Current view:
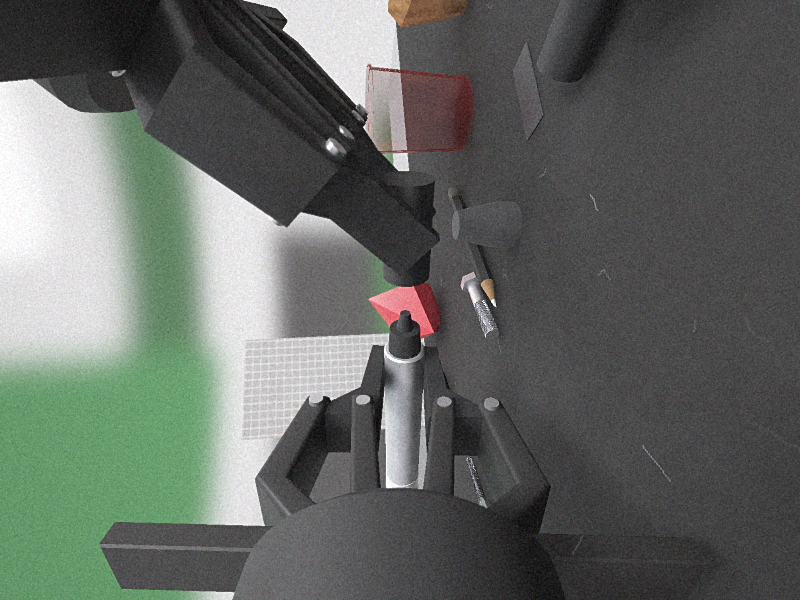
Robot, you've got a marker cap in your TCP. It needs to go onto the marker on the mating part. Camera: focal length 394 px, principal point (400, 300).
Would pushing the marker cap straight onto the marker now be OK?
Yes. It's lined up and straight, so push it straight on.
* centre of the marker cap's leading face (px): (406, 275)
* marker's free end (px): (405, 313)
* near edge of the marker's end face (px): (405, 316)
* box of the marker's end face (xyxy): [400, 310, 410, 316]
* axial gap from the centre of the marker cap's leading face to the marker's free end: 15.7 mm
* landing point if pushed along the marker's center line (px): (405, 313)
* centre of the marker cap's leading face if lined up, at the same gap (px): (406, 275)
